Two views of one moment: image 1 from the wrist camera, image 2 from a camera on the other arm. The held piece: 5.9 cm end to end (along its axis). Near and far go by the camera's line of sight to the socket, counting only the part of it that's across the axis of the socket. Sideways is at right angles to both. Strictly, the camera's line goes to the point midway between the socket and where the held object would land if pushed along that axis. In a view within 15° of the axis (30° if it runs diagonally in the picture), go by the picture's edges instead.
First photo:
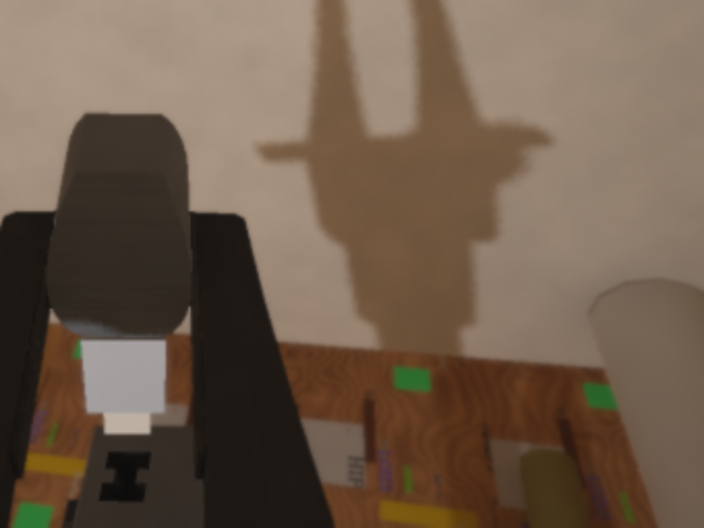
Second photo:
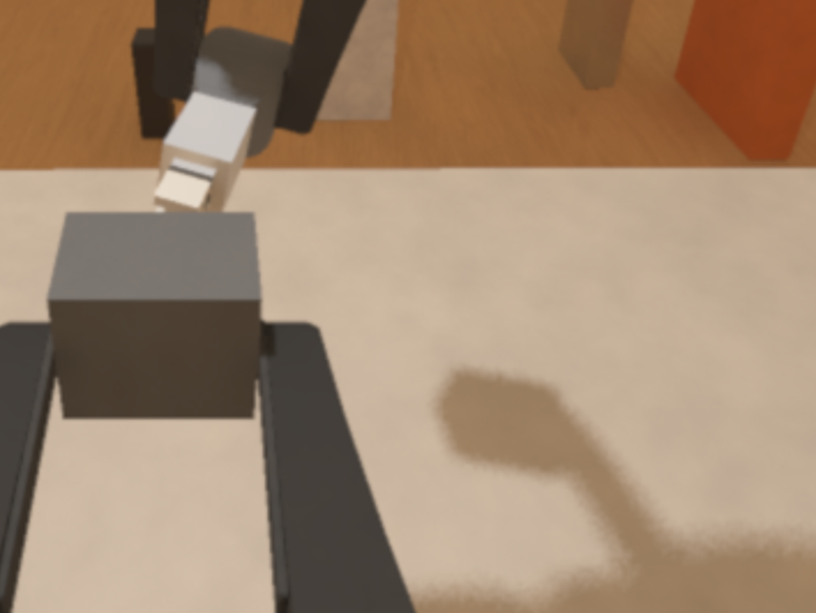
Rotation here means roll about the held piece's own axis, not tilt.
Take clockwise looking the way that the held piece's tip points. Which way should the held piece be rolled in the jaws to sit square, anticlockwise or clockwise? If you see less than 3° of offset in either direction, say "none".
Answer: none
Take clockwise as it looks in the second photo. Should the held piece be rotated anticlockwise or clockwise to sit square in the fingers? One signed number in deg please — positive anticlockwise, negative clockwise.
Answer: 0.0
